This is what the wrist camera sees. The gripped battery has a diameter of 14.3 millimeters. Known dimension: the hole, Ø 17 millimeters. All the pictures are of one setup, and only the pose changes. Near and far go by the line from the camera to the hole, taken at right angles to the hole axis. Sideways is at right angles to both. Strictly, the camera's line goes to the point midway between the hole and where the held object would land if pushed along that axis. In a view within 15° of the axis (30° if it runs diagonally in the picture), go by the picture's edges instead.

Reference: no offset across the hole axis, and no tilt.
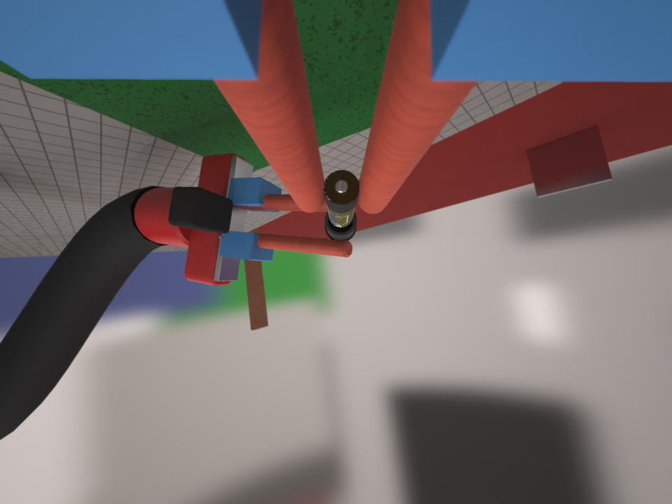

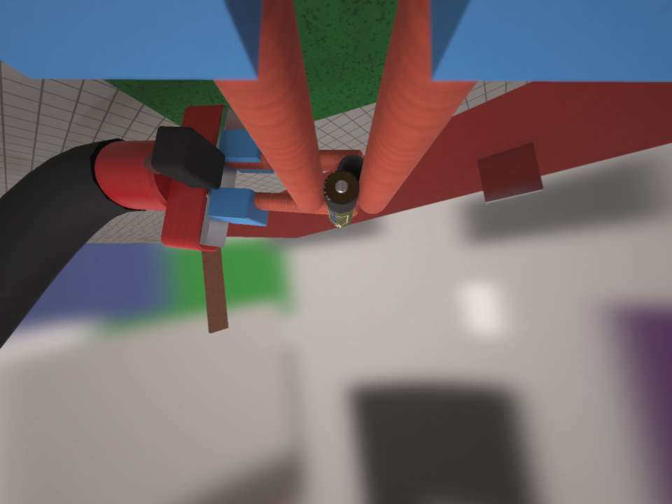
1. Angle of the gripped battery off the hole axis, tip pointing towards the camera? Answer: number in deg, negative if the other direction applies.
-5
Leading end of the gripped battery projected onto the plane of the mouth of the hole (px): (340, 216)
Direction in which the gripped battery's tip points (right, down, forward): [0.02, 0.10, 0.99]

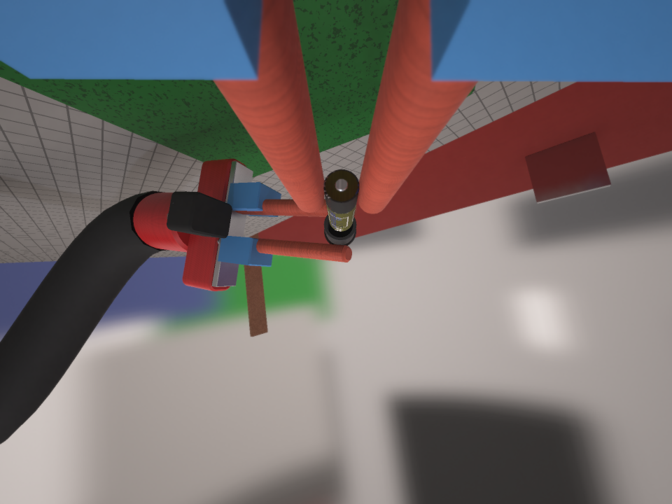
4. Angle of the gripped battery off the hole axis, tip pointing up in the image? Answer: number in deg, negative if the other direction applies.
-2
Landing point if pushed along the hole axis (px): (341, 223)
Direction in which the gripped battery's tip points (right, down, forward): [0.02, 0.17, 0.99]
